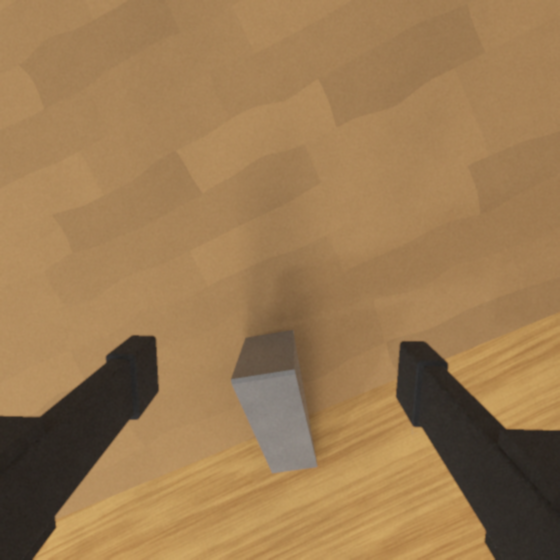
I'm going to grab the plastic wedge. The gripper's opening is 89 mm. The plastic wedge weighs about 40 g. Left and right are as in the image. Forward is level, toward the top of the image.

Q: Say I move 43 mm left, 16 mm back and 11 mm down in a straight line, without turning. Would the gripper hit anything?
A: Yes
